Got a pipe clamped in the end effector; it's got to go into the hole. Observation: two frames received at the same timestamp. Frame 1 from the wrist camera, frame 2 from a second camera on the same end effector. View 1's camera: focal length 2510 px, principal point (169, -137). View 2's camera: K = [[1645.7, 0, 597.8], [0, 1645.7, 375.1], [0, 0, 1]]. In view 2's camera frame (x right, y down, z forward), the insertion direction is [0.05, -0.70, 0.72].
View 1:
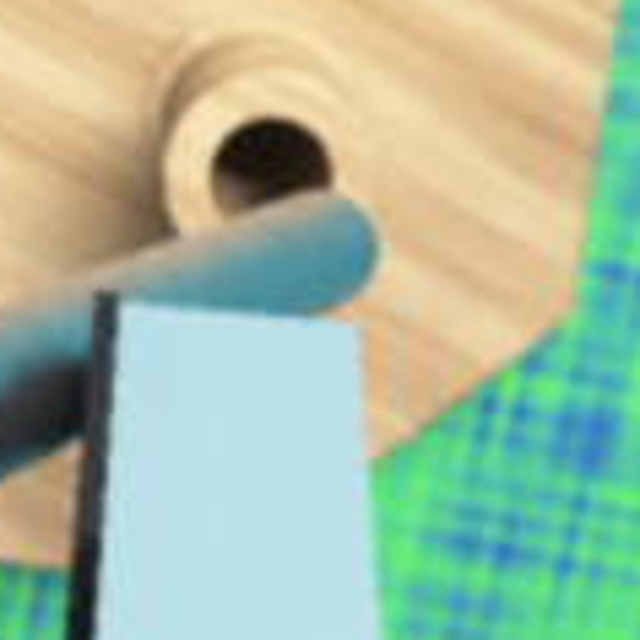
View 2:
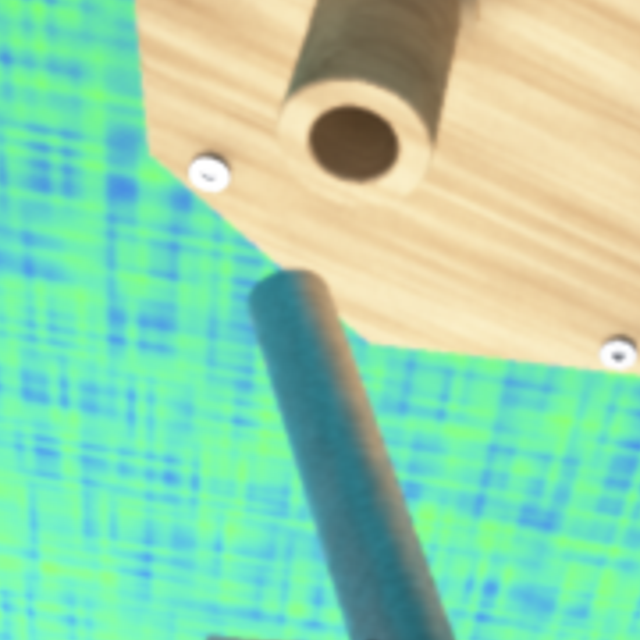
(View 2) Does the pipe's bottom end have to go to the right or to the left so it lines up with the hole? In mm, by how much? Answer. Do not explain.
2 mm right
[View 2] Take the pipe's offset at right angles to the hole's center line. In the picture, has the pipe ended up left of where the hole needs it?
Yes
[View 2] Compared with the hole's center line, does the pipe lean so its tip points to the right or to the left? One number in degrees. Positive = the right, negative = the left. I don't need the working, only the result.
-22.6
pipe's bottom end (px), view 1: (322, 248)
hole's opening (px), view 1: (270, 179)
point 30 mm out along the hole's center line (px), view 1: (291, 256)
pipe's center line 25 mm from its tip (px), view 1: (195, 304)
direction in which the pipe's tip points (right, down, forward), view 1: [0.38, 0.00, 0.93]
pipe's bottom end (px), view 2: (288, 300)
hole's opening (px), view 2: (354, 145)
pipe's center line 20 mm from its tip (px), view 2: (335, 440)
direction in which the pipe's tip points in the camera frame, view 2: [-0.34, -0.69, 0.64]
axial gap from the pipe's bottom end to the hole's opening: 27 mm
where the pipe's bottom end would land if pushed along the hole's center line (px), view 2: (332, 143)
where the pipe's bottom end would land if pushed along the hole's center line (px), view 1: (299, 181)
